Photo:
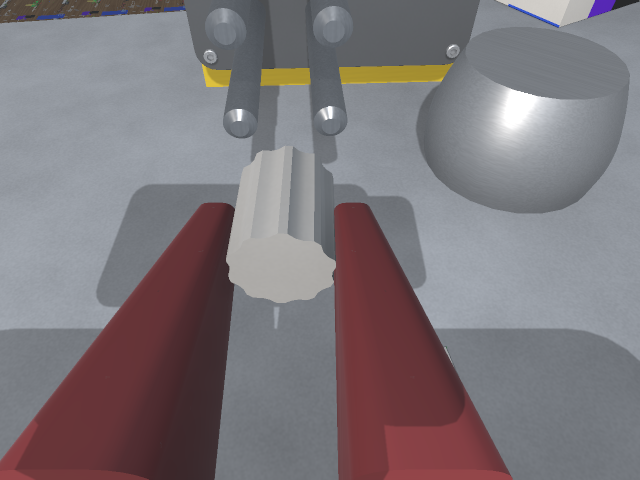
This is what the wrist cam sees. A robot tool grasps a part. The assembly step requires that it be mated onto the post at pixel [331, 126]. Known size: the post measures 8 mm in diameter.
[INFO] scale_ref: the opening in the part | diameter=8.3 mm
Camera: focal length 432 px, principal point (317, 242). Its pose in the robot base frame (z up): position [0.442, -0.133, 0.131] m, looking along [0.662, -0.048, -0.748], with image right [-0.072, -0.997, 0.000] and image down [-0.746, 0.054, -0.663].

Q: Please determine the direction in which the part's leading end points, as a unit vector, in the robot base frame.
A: [1.00, -0.07, -0.01]
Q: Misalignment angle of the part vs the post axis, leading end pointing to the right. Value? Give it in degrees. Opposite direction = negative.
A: 2.8
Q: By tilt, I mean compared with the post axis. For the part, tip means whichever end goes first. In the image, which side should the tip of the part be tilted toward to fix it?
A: Left
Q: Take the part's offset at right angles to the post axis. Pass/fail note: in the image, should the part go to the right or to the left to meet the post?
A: To the right
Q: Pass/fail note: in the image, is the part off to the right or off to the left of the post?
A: Off to the left
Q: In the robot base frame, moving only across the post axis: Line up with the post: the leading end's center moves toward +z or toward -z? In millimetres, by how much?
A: -z, 3.1 mm
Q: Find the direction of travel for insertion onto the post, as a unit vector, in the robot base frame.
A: [1.00, -0.02, 0.00]
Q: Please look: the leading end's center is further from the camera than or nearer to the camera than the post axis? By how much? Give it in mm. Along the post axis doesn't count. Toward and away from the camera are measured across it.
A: Nearer, 3.6 mm
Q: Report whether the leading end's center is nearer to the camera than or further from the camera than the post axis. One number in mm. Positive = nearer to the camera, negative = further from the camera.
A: 3.6
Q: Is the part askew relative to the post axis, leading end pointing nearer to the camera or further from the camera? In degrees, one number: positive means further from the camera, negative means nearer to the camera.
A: 0.7
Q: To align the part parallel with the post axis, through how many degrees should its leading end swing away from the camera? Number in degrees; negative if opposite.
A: -0.7
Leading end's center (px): (287, 184)
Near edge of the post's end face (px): (330, 118)
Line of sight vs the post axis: 33.7°
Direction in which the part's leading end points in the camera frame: [0.00, -0.74, 0.67]
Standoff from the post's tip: 23.6 mm
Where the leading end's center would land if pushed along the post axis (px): (287, 115)
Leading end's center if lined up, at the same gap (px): (339, 194)
